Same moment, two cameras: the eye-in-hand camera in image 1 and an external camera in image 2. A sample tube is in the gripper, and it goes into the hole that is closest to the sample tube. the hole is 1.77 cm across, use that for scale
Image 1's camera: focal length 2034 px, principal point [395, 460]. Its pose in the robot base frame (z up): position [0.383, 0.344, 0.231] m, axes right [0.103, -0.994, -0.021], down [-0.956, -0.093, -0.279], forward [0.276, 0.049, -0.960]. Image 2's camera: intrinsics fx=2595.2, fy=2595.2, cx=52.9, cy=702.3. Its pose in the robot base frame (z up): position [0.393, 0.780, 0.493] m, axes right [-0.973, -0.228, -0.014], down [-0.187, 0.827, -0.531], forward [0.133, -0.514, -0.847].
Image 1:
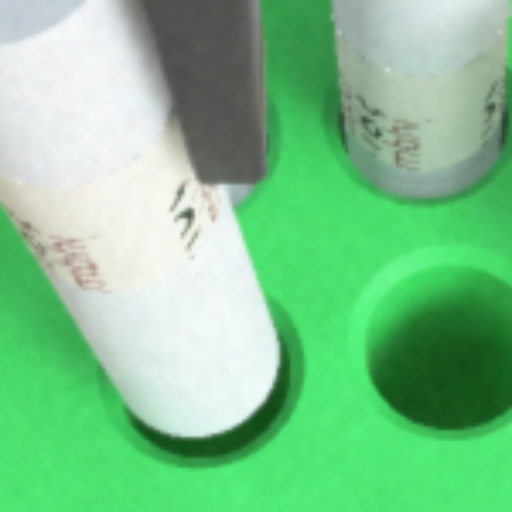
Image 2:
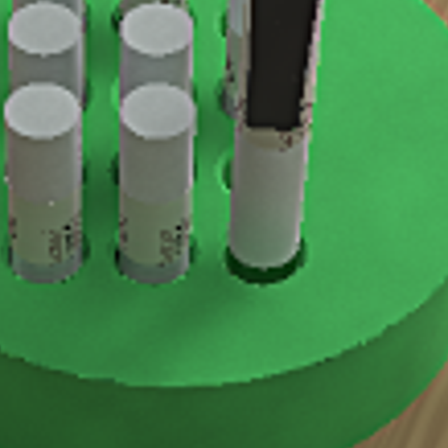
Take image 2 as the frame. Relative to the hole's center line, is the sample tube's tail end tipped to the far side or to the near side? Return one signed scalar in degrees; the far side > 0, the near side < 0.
-2.3
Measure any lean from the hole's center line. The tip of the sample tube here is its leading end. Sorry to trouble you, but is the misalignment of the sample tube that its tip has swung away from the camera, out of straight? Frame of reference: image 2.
Yes
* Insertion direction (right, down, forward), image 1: [0.02, 0.28, 0.96]
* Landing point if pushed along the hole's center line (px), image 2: [262, 251]
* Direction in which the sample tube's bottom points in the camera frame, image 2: [0.02, 0.50, 0.87]
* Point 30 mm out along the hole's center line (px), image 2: [269, 159]
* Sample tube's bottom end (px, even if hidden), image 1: [197, 360]
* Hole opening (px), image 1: [201, 368]
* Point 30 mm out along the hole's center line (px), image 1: [161, 255]
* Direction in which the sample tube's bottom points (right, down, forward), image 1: [0.06, 0.28, 0.96]
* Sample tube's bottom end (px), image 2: [263, 243]
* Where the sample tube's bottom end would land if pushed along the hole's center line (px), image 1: [200, 369]
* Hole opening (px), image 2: [262, 251]
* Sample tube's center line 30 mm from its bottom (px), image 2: [270, 154]
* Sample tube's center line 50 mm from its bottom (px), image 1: [94, 144]
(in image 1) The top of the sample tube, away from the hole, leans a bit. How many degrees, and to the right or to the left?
2.2° to the left
